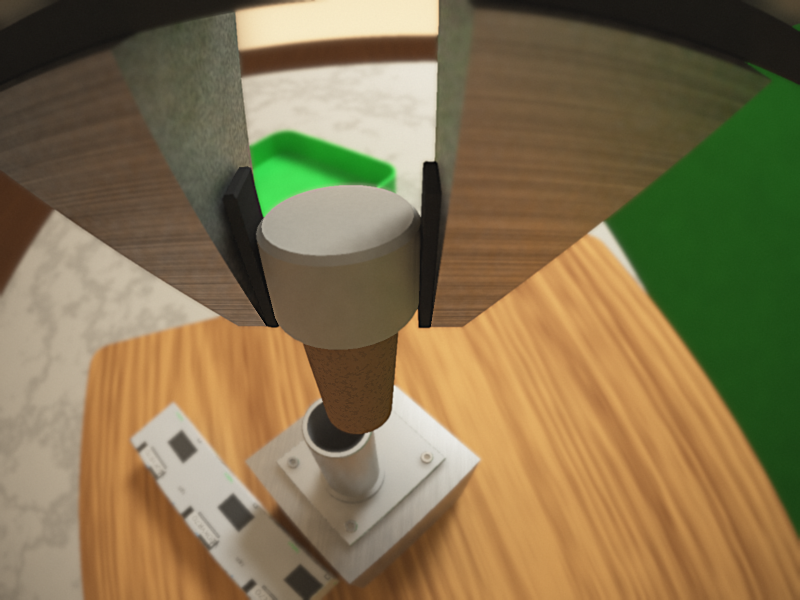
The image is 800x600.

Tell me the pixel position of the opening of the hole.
(336, 424)
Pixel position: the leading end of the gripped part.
(359, 406)
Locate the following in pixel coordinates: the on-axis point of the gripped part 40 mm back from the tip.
(340, 244)
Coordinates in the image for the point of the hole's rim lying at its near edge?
(343, 451)
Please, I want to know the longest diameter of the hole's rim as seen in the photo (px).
60 px
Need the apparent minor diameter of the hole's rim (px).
54 px
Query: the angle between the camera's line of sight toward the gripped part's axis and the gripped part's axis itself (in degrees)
38°
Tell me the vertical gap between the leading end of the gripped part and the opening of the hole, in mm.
32.7 mm
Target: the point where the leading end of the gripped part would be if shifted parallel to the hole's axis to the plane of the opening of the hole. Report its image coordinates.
(369, 457)
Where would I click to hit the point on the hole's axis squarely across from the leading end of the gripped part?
(318, 366)
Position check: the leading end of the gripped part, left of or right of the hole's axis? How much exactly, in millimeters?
Right, 6.6 mm
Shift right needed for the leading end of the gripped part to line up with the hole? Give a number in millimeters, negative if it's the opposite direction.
-6.6
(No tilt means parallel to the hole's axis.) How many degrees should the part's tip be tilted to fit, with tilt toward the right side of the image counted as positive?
3°
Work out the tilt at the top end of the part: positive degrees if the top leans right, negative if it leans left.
+3°
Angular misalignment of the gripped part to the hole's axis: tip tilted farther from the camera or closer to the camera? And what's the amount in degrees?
Closer, 11°
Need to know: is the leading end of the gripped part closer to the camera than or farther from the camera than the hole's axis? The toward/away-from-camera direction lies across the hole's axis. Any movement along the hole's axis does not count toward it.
Closer
